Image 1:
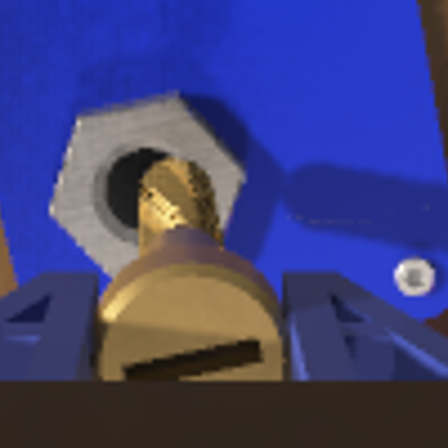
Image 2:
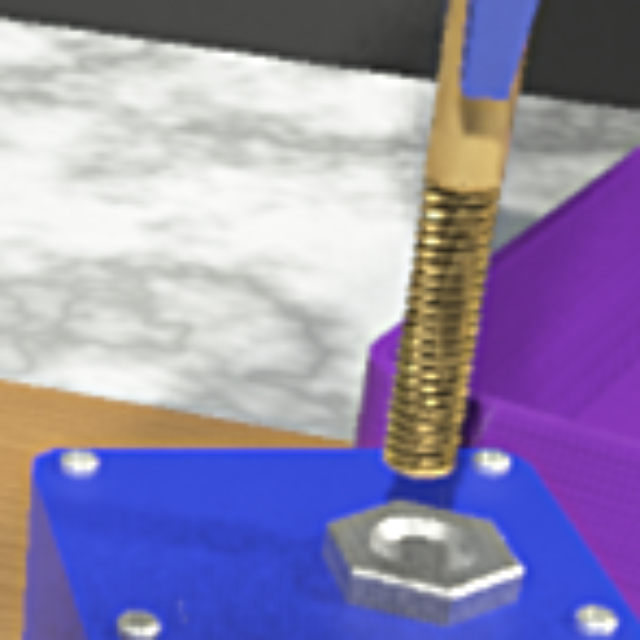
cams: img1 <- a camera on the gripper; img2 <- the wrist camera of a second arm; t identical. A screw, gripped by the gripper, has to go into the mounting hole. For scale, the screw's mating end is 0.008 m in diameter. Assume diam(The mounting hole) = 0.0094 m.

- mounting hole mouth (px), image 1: (147, 193)
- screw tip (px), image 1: (175, 193)
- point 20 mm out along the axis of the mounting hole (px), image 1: (142, 244)
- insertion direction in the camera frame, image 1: [0.00, -0.30, 0.95]
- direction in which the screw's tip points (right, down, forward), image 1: [-0.03, -0.29, 0.96]
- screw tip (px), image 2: (417, 463)
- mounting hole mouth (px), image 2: (424, 544)
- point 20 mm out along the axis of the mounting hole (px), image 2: (460, 357)
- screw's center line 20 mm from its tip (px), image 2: (449, 266)
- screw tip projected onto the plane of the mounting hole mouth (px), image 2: (405, 529)
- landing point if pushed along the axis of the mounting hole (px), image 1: (176, 176)

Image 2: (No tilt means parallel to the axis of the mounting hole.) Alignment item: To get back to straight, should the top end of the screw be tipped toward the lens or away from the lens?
The top end should be tipped 2° toward the lens.

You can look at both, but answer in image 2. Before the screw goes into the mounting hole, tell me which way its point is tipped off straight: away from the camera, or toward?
Toward

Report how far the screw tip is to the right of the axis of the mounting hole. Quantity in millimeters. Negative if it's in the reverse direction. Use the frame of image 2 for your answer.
-2.3

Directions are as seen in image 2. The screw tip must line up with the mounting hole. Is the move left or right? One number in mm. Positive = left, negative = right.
-2.3

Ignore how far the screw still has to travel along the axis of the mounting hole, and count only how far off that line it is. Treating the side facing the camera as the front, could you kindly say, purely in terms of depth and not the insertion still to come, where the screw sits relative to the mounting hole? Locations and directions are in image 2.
Behind it

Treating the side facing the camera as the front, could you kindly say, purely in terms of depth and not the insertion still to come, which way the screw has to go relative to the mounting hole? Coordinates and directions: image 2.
Toward the front

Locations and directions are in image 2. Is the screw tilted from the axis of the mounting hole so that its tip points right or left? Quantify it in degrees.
1° right

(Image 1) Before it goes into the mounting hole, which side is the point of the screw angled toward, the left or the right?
It's angled toward the left.

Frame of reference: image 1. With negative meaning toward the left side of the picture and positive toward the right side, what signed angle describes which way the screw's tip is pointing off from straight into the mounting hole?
-2°
